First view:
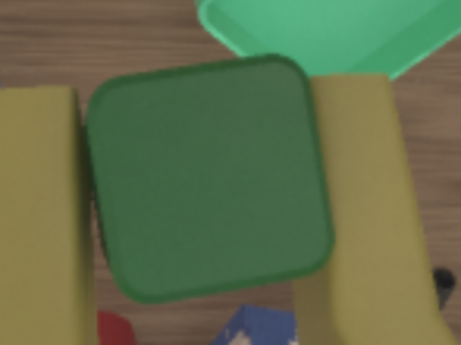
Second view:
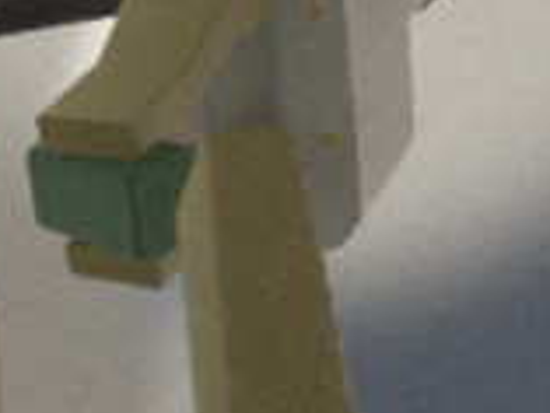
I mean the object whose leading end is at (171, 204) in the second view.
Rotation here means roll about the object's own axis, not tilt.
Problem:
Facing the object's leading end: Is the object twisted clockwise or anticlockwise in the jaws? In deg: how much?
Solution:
Clockwise, 7°

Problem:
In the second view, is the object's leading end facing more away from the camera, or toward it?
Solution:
Toward

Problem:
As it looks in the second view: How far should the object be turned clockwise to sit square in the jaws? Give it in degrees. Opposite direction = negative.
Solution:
-7

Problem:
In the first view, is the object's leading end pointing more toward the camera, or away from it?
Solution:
Away

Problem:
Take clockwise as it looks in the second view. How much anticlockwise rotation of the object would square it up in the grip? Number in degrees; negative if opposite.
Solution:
7
